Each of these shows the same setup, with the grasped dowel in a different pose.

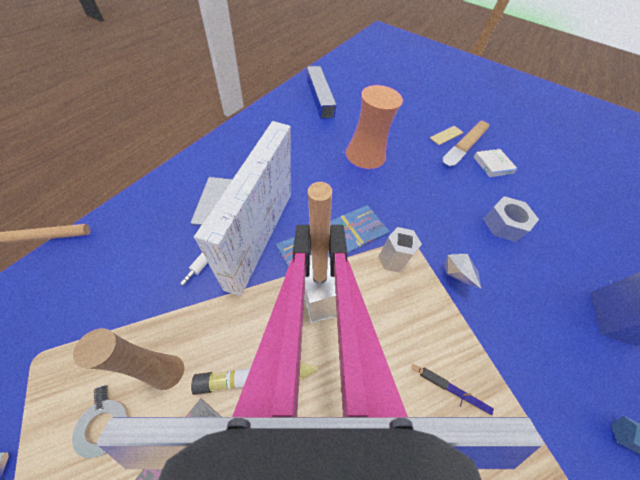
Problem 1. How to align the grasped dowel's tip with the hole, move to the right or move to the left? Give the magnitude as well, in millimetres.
0.1 mm left

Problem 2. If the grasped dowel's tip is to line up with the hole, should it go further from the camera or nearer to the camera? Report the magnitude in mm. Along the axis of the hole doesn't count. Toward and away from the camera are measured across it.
2.3 mm further

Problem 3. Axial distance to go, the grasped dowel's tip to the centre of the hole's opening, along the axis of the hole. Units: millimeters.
9.8 mm

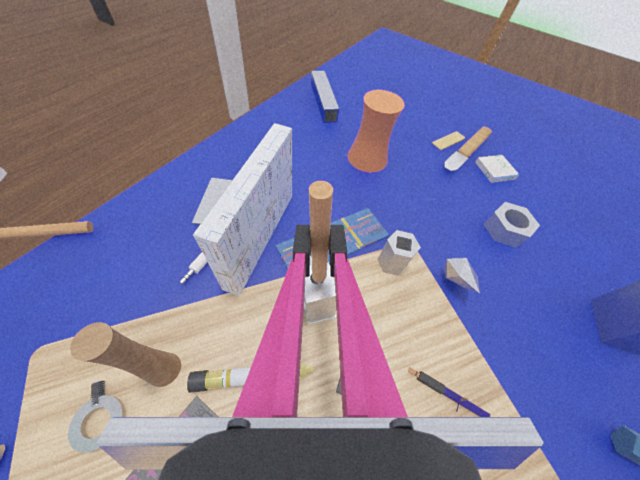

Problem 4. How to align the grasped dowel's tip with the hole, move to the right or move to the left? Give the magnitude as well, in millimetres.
1.3 mm left

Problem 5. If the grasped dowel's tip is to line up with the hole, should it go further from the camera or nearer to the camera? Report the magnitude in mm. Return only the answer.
3.2 mm further

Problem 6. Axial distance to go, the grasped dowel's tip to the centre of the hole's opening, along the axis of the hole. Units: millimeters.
11.0 mm

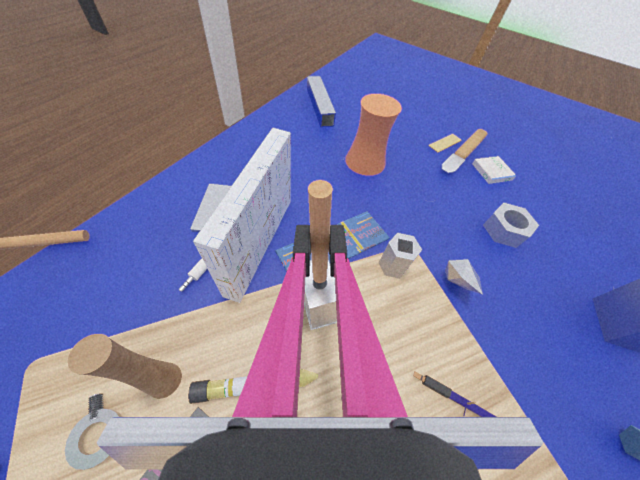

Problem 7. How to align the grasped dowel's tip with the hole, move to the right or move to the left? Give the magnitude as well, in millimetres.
0.0 mm

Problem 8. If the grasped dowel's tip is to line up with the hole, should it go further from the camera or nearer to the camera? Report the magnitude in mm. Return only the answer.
0.0 mm

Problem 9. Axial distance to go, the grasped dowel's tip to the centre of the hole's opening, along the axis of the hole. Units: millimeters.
10.2 mm

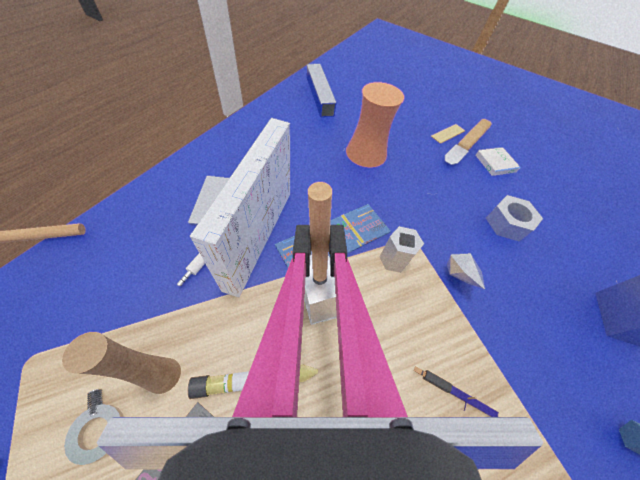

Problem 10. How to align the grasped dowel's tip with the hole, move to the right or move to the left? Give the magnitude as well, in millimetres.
0.0 mm

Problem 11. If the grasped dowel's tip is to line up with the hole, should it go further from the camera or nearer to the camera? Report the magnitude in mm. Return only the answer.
0.0 mm

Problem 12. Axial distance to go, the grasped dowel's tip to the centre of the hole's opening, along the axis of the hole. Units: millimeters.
5.3 mm

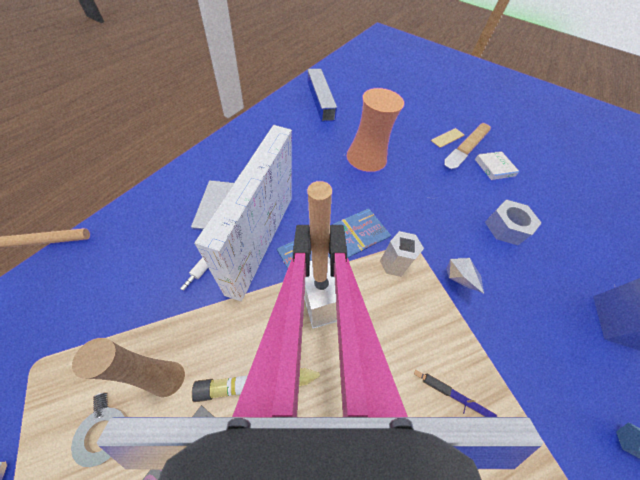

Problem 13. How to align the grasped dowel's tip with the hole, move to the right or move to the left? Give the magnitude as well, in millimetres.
1.0 mm right

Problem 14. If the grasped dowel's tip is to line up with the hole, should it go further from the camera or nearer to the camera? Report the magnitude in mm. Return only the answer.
1.2 mm nearer

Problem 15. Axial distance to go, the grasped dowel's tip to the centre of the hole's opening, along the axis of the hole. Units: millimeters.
10.2 mm

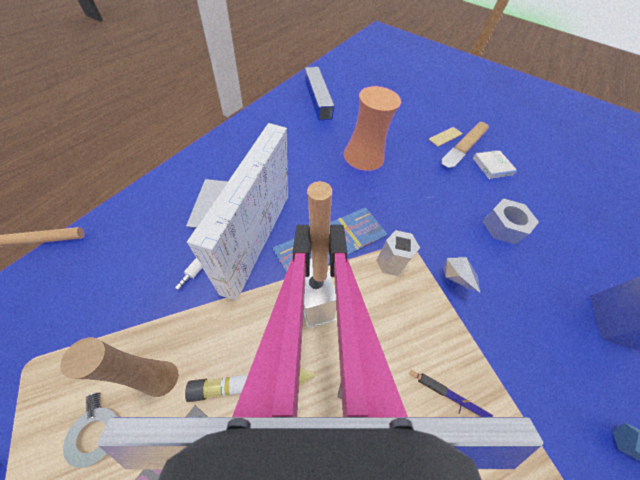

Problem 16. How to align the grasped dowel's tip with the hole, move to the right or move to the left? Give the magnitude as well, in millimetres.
2.7 mm left

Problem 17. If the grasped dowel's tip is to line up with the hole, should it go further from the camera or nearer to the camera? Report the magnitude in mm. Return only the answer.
1.5 mm nearer

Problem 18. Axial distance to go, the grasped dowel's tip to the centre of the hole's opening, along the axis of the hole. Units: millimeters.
8.6 mm

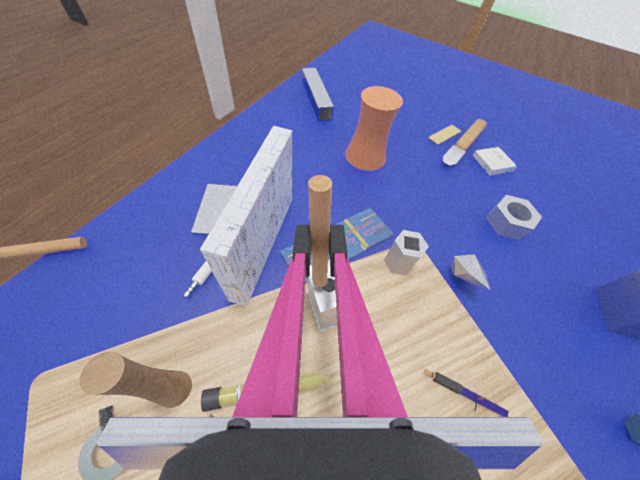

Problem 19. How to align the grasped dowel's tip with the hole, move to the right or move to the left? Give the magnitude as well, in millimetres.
6.4 mm right

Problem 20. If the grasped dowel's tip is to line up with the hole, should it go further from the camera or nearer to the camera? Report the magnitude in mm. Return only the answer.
0.6 mm further

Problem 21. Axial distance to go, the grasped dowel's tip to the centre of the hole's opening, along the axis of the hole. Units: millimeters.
9.0 mm

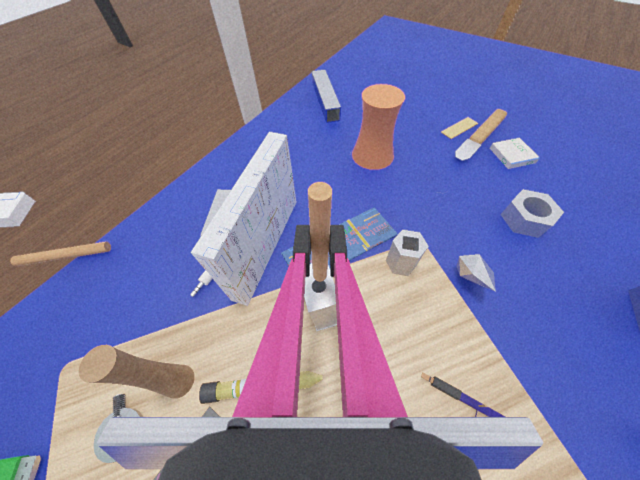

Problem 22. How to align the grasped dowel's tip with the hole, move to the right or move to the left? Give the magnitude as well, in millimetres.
2.8 mm left

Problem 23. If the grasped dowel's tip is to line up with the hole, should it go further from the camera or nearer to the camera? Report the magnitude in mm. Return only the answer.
2.8 mm nearer

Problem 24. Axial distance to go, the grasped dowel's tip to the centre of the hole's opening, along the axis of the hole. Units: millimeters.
11.3 mm
